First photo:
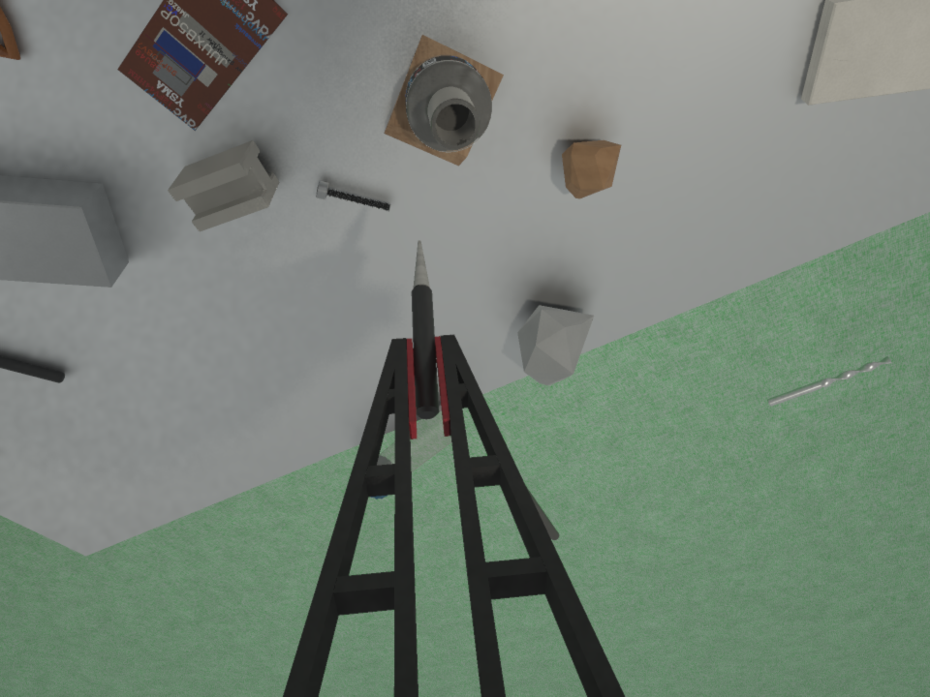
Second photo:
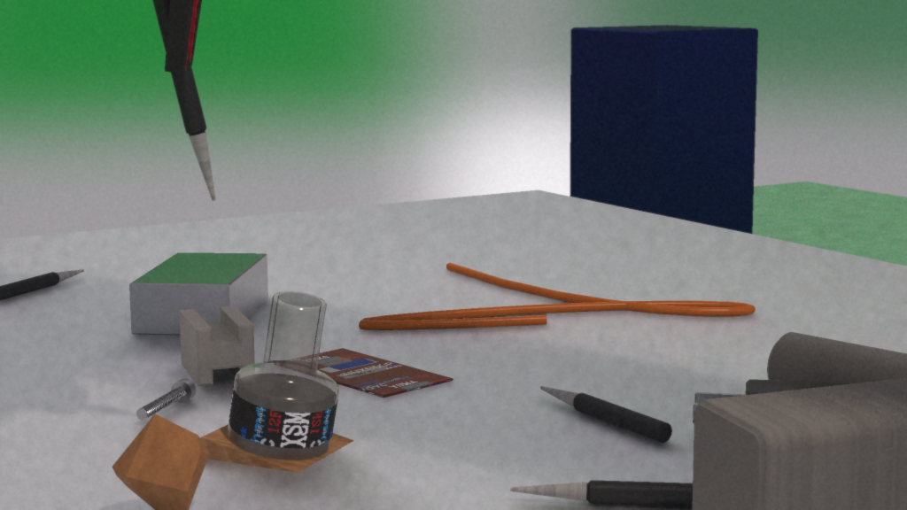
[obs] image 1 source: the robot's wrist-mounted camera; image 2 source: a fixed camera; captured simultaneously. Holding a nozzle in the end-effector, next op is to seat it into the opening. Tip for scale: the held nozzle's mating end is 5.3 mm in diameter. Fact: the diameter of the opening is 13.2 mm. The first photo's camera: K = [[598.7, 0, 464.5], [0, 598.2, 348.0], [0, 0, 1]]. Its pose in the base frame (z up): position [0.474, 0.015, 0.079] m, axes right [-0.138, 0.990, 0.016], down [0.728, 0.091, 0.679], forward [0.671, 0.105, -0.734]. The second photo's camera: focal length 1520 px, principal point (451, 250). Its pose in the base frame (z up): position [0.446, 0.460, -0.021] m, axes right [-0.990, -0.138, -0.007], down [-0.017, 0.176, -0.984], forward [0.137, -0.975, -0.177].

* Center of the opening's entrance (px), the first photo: (455, 125)
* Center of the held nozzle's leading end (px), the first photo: (419, 241)
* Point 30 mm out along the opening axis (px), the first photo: (464, 148)
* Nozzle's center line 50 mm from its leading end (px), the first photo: (425, 369)
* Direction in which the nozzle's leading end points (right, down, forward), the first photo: [-0.08, -0.81, 0.58]
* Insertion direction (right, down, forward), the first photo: [-0.10, -0.54, 0.84]
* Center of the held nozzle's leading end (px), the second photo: (214, 200)
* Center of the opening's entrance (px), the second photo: (299, 299)
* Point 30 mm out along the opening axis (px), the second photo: (314, 203)
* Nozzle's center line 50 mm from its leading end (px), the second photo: (173, 38)
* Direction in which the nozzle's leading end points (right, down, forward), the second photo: [0.20, 0.95, 0.23]
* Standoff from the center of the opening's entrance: 2.24 cm
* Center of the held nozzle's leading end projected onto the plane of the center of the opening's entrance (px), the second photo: (204, 270)
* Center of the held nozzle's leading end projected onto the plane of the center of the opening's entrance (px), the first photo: (417, 216)
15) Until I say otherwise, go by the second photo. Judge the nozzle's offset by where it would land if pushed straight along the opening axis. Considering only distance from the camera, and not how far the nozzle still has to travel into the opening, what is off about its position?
It is too far from the camera
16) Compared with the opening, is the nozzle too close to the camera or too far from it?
Too far
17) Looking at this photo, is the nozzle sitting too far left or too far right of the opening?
It's sitting too far left.
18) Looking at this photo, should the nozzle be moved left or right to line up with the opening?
It should be moved right.
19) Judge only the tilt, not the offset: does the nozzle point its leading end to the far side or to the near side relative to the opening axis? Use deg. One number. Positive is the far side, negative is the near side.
-3
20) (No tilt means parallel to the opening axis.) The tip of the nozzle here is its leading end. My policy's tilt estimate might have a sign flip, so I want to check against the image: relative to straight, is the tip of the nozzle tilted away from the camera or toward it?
The tip is tilted toward the camera.
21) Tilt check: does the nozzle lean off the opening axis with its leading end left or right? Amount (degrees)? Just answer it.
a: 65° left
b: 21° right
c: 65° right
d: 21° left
b
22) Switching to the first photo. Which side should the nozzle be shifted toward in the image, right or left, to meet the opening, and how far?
Right, 18.7 mm
